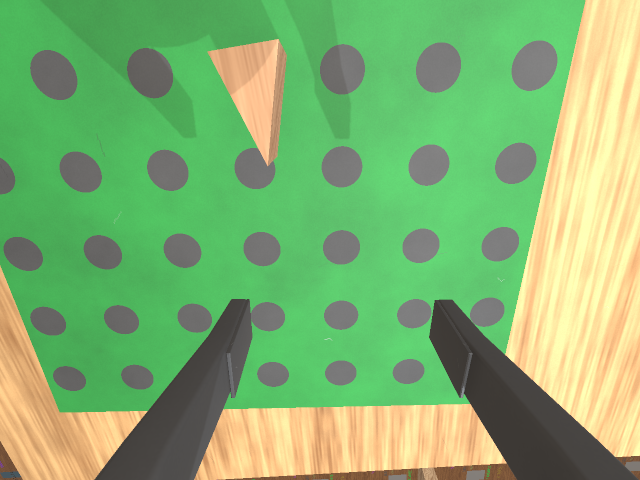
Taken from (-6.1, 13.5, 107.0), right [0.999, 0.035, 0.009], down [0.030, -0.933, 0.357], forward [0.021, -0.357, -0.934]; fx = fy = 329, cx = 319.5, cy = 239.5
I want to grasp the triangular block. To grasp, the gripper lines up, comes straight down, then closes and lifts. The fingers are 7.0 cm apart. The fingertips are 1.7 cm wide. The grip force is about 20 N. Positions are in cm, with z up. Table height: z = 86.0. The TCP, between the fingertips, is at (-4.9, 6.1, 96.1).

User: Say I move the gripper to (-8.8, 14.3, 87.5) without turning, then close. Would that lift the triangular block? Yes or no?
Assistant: Yes

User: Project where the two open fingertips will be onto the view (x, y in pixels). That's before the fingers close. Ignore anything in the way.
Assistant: (202, 96) and (331, 97)
